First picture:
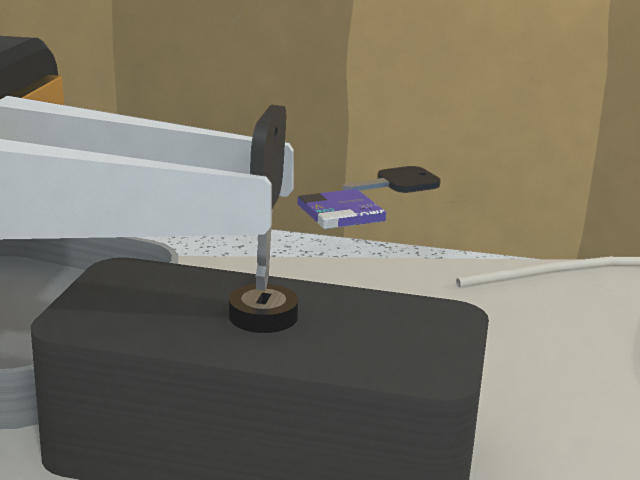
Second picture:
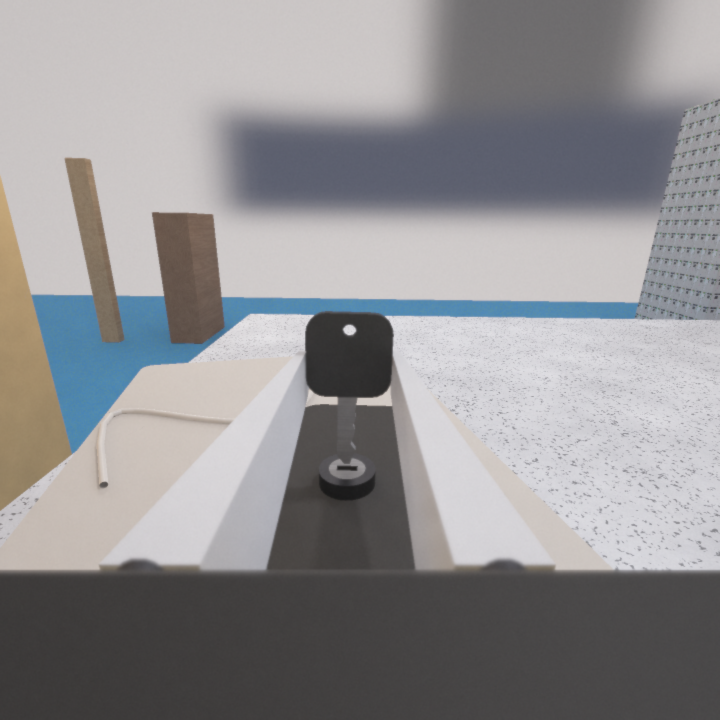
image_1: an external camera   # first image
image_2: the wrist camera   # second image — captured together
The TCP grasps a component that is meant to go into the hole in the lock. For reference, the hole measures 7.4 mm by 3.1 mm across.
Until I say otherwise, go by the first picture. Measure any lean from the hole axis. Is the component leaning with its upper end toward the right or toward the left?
Its upper end is leaning toward the right.
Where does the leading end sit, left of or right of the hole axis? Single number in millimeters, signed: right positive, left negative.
-0.7
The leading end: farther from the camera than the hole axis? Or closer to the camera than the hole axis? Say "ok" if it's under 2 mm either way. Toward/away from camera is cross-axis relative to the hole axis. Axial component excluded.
ok
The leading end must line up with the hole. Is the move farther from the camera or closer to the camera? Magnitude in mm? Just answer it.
closer, 0.2 mm
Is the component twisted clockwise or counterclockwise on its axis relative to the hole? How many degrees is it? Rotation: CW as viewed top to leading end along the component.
counterclockwise, 2.1°
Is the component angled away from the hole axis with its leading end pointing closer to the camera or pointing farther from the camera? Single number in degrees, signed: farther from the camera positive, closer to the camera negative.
1.2
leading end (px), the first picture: (261, 288)
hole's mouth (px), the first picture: (263, 298)
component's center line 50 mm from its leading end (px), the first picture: (269, 123)
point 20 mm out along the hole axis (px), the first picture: (265, 235)
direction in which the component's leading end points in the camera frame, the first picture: [-0.07, 0.91, 0.42]
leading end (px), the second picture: (347, 461)
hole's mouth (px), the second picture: (347, 468)
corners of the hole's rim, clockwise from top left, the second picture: (337, 465), (357, 466), (357, 471), (336, 470)
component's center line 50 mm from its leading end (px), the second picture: (349, 321)
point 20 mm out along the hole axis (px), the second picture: (347, 417)
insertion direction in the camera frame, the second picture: [-0.01, 0.95, 0.32]
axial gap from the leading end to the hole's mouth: 3.1 mm
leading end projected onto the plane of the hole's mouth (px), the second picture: (347, 469)
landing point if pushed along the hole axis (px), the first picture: (261, 298)
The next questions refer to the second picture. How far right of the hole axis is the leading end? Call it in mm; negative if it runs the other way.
0.0
